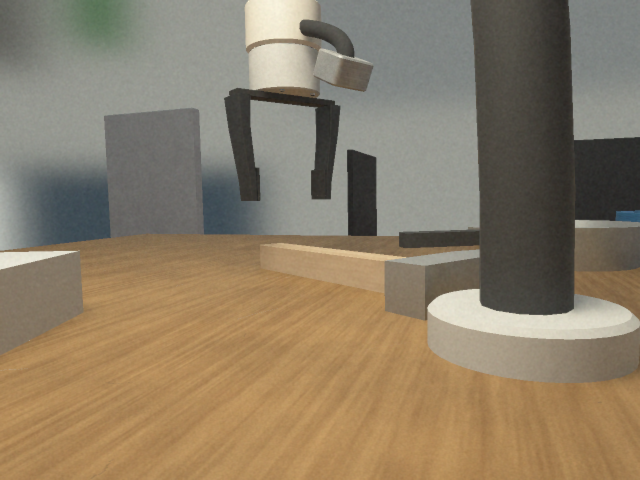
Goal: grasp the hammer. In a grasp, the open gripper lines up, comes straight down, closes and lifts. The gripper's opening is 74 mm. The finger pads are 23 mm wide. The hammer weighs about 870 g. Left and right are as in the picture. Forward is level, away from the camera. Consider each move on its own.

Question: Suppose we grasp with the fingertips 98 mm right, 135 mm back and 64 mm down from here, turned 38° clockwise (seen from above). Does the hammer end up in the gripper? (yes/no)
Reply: no

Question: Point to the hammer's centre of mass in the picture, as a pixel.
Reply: [439, 277]

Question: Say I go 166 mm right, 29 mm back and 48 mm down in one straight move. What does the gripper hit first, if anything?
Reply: The pan

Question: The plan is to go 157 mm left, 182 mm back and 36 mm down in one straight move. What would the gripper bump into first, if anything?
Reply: The box

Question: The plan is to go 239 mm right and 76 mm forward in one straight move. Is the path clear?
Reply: Yes

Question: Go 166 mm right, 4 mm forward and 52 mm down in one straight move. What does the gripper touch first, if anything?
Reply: The pan
